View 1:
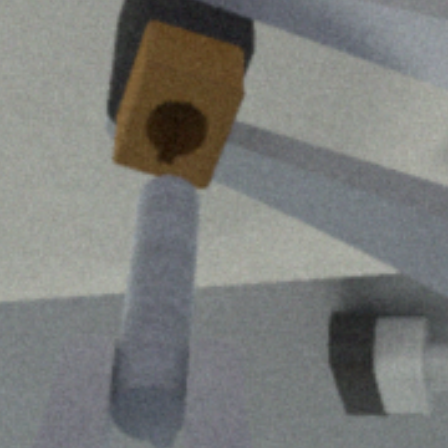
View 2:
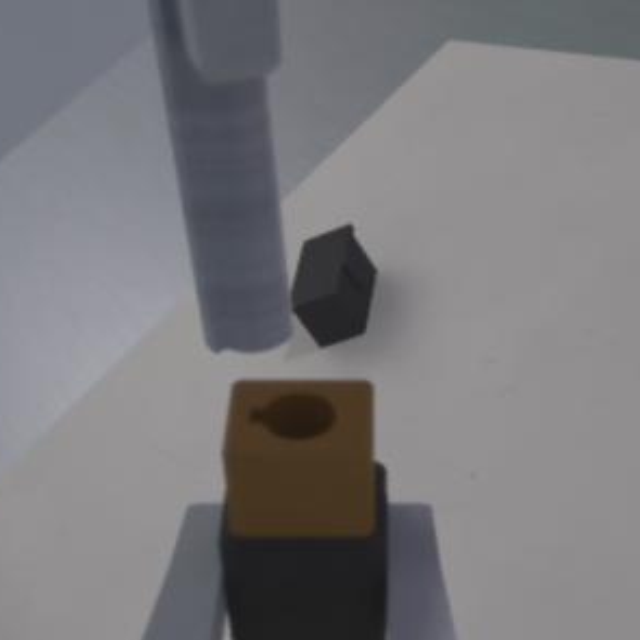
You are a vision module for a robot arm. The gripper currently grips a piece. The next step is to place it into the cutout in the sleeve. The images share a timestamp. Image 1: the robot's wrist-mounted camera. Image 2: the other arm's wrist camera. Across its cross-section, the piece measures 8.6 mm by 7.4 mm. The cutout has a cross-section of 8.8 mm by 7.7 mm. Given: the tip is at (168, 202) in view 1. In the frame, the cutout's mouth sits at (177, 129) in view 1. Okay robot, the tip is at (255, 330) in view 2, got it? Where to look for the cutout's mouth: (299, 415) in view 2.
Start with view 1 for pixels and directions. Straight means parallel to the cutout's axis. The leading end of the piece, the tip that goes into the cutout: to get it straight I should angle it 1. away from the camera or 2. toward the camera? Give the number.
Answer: 1

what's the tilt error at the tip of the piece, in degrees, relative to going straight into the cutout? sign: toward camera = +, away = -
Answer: +2°

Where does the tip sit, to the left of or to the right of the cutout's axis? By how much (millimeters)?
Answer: 1 mm left

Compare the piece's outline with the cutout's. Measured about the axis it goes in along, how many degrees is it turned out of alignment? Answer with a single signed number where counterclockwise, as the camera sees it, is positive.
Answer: +37 degrees

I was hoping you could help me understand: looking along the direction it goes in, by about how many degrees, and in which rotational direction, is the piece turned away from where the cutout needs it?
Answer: 37° counterclockwise

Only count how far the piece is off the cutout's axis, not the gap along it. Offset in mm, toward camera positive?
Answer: -4 mm

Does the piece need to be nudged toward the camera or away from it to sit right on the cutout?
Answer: Toward it
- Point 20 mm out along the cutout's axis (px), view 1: (173, 220)
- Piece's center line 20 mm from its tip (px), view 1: (158, 309)
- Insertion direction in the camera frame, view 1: [0.00, -0.64, 0.77]
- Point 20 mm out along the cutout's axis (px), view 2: (289, 242)
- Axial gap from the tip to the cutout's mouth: 11 mm
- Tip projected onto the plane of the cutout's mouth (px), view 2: (262, 417)
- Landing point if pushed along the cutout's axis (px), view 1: (171, 155)
